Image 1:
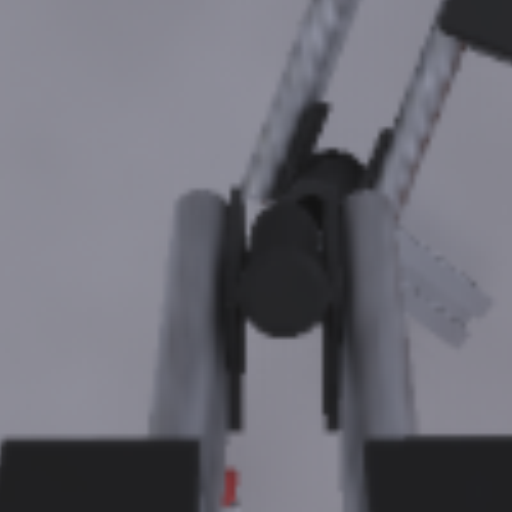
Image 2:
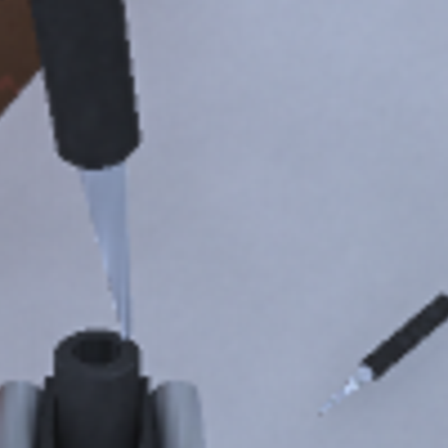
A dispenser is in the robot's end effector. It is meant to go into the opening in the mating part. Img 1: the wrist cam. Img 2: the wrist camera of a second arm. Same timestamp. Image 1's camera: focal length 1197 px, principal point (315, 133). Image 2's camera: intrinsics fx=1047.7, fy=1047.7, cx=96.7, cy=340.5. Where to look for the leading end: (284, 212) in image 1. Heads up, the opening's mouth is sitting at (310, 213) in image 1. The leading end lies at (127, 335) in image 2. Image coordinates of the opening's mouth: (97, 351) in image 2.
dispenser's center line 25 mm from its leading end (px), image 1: (284, 234)
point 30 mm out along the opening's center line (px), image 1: (276, 253)
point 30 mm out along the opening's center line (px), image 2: (97, 109)
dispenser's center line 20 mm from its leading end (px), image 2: (106, 192)
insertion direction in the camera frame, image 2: [0.00, 0.83, 0.55]
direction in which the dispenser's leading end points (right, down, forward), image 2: [0.14, 0.76, 0.64]
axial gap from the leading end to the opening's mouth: 1.6 mm
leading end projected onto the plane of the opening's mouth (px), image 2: (127, 346)
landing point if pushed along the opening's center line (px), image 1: (286, 210)
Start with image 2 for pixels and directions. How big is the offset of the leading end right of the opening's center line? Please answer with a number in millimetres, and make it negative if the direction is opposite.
+3.6
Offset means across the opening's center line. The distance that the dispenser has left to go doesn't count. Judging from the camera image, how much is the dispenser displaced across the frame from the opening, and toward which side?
3.6 mm toward the right
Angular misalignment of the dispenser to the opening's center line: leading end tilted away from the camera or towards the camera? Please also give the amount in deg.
7° away
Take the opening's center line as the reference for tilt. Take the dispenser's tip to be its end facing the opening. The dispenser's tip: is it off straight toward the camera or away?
Away, by 7°.
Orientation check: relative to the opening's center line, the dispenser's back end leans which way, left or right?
left
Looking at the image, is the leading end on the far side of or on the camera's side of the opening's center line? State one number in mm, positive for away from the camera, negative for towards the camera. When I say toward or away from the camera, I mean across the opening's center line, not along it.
+1.1
